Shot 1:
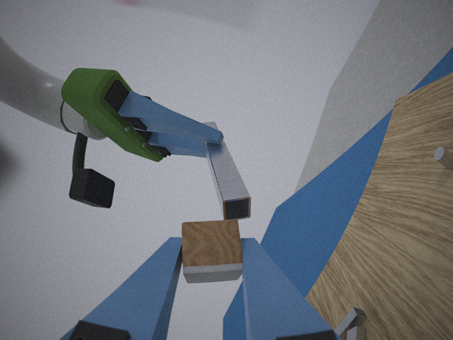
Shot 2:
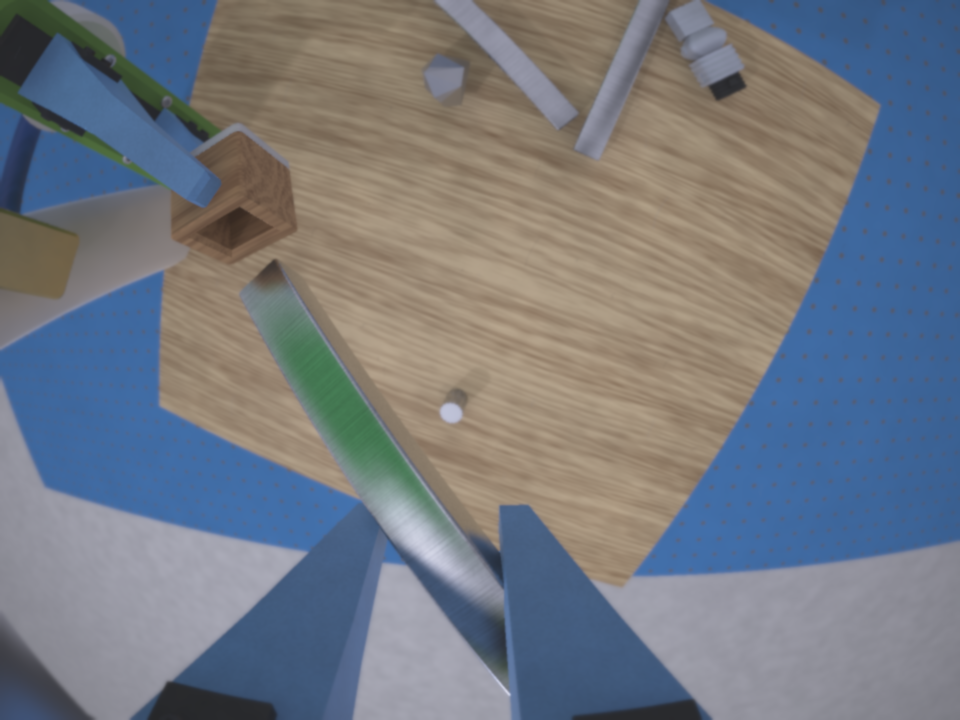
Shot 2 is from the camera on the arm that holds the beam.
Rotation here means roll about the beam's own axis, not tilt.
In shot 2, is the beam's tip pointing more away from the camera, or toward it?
Away
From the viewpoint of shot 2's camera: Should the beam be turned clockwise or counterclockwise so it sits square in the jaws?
Clockwise
